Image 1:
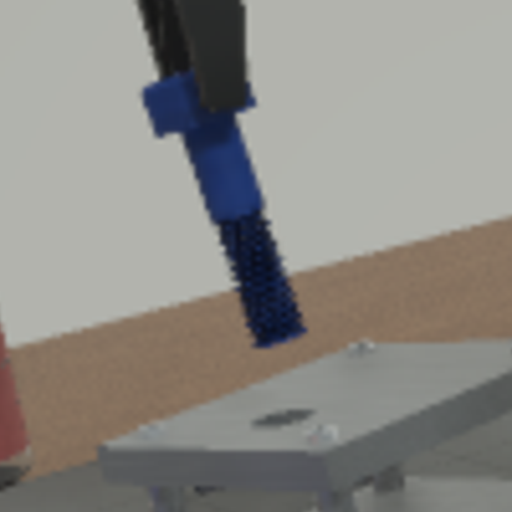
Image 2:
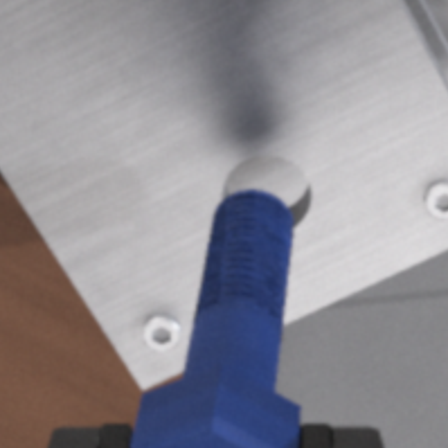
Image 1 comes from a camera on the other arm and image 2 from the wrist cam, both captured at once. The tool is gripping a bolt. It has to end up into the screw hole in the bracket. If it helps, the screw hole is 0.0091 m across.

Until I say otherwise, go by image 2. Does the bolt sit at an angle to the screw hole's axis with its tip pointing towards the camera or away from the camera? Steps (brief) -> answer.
Tip at (253, 222)
30 mm back along its center line: (221, 430)
If it were straight, that would be at (250, 400)
The difference has a component of 32.6 px away from the camera
At about 10.86 px/mm, that's 32.6 / 10.86 = 3.0 mm
Its rear end leans asin(3.0 / 30) = 6° that way, so its tip points towards the camera
Answer: Towards
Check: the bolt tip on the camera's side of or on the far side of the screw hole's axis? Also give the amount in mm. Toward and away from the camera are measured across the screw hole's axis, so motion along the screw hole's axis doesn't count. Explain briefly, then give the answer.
Image 2: tip at (253, 222), screw hole at (266, 196)
Image 1: tip at (281, 340), screw hole at (283, 418)
Let g be the gap along the axis, d the offset away from image 2's camera, and s the offset to the right in image 2
s ≈ -1.2 mm
In image 2 it looks 2.5 mm out along the axis: 0.45 g + 0.89 d + 0.01 s = 2.5
In image 1 it looks 10.4 mm out along the axis: 0.98 g - 0.05 d - 0.2 s = 10.4
Solving: g = 10.2 mm, d = -2.4 mm
Answer: Camera's side, 2.4 mm
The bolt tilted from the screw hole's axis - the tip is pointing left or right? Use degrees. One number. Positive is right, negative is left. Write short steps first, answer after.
Tip at (253, 222)
30 mm back along its center line: (221, 430)
If it were straight, that would be at (250, 400)
The difference has a component of 29.0 px left
At about 12.69 px/mm, that's 29.0 / 12.69 = 2.3 mm
Its rear end leans asin(2.3 / 30) = 4° that way, so its tip points right
Answer: 4
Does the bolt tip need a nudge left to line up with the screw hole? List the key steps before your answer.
Tip at (253, 222), screw hole at (266, 196)
Gap along the axis ≈ 10.3 mm
Pushed straight in, it lands at (254, 175)
Its miss has a component of 12.2 px left
Scale that way ≈ 9.85 px/mm
Offset = 12.2 / 9.85 = 1.2 mm
Answer: No
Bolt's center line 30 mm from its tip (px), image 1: (208, 126)
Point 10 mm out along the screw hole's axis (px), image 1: (267, 347)
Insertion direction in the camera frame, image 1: [0.17, 0.95, 0.26]
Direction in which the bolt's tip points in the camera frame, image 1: [0.29, 0.93, 0.22]
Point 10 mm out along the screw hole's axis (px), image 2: (266, 242)
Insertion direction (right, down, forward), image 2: [0.03, -0.34, 0.94]
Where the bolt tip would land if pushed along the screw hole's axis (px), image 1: (297, 413)
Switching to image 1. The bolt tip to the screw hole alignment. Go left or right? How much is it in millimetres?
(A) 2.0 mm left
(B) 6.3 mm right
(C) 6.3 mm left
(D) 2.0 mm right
A
